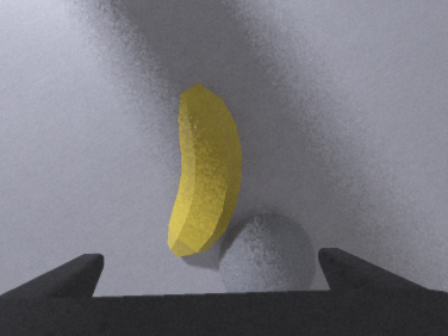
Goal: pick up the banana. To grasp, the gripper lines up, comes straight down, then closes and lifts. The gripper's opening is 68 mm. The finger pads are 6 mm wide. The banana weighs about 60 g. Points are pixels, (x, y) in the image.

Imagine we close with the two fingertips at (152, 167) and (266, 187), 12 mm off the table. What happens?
It's held firmly, and lifts cleanly.
